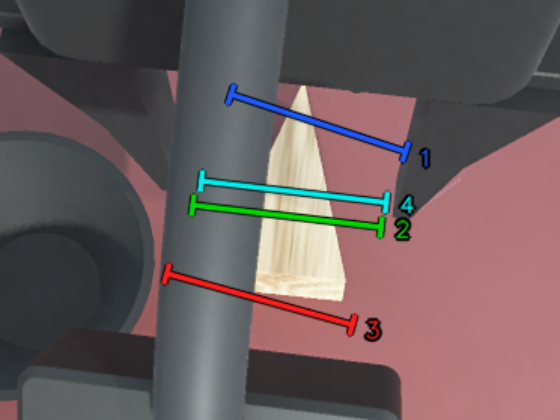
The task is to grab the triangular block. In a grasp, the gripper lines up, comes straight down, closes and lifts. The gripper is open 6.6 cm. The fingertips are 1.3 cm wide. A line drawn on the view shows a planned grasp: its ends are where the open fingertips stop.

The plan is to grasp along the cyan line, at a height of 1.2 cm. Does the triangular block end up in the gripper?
Yes
